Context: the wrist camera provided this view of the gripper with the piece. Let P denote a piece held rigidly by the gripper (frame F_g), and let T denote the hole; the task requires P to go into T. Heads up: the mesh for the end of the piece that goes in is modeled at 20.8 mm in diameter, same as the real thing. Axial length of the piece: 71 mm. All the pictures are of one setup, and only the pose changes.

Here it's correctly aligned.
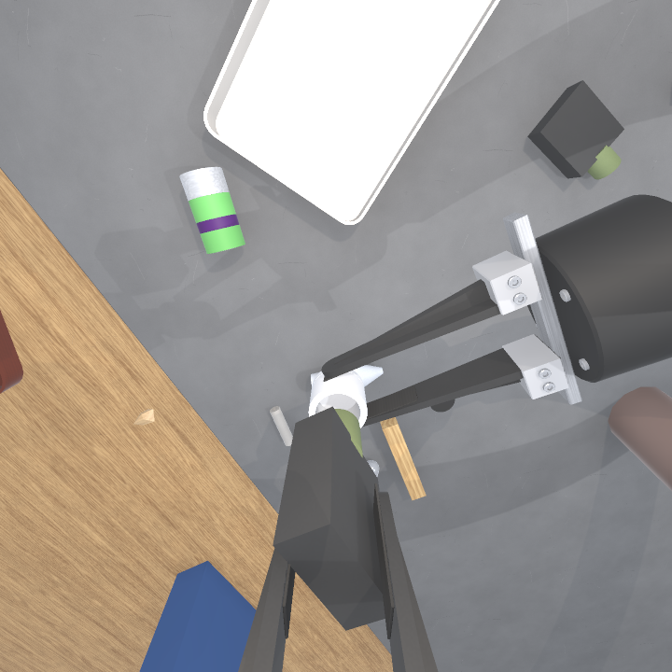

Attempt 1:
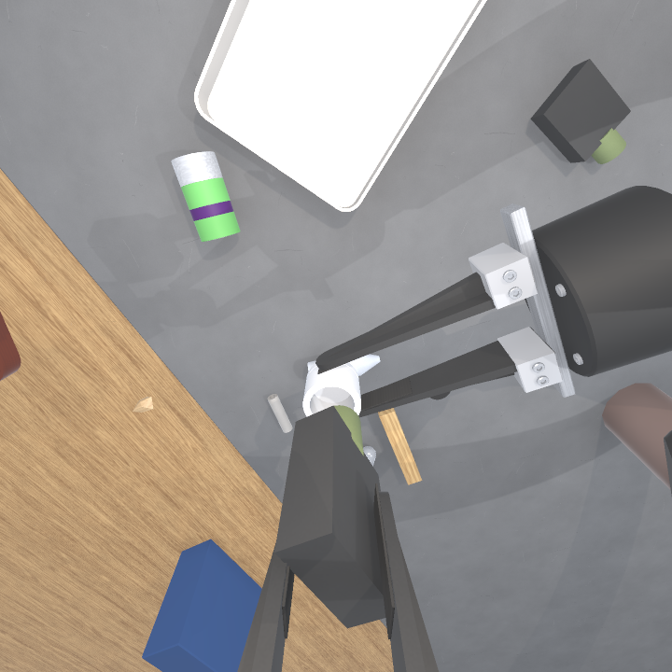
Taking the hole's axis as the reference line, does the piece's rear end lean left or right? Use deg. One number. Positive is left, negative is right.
0

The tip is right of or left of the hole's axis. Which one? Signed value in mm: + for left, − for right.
-3.2

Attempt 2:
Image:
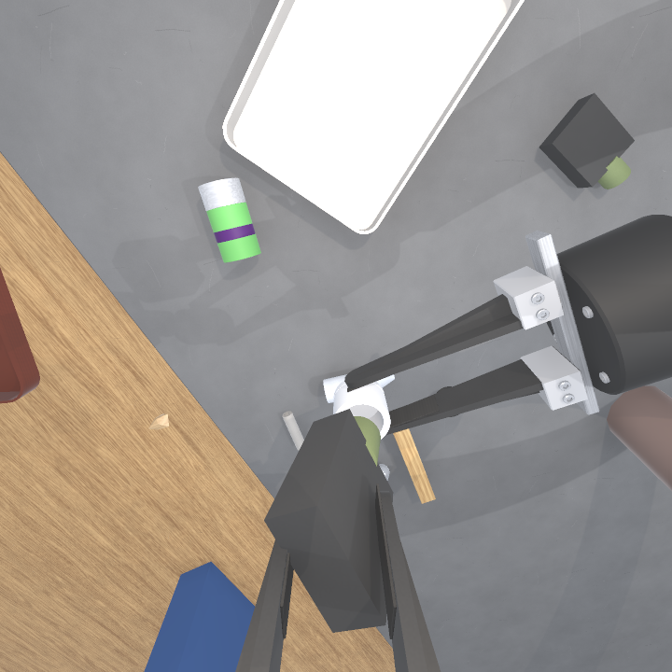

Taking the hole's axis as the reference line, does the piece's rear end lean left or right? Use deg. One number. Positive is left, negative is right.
11

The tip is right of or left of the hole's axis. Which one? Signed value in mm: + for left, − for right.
1.9

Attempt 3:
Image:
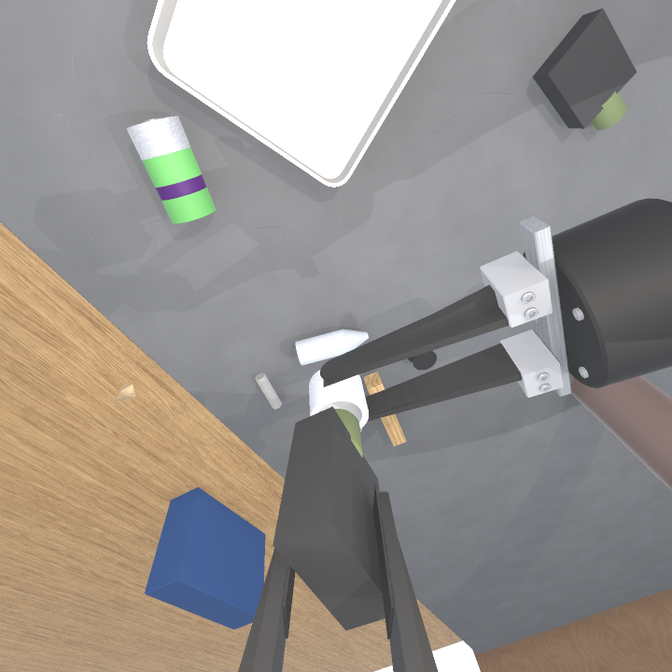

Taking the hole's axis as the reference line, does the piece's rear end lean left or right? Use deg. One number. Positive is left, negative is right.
4

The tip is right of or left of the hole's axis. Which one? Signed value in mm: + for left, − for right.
1.3

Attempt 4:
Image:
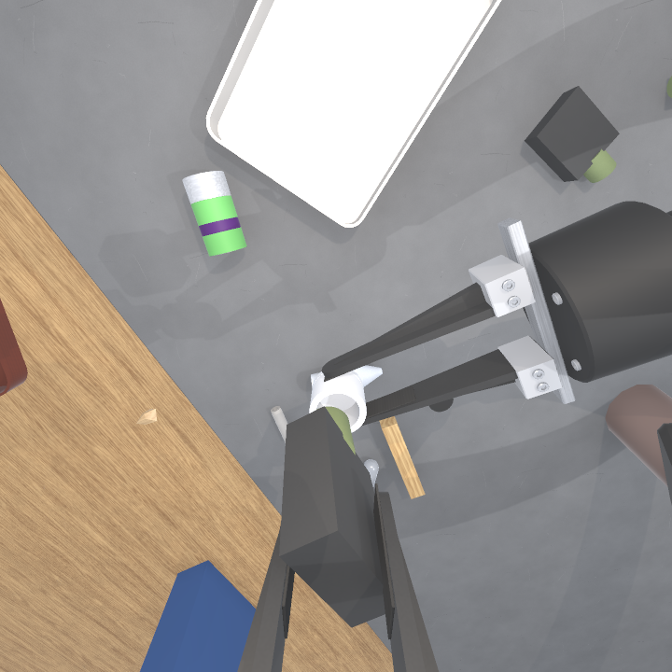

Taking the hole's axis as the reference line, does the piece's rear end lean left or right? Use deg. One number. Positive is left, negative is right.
-6

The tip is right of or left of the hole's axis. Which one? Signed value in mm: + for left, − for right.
5.2

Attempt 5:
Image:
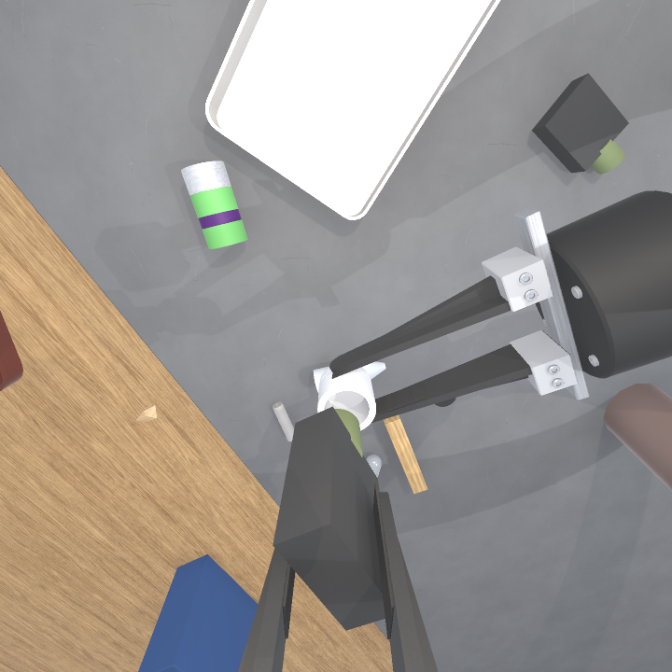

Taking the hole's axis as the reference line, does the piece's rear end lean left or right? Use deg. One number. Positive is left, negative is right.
1

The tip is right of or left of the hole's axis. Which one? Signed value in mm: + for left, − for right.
4.7
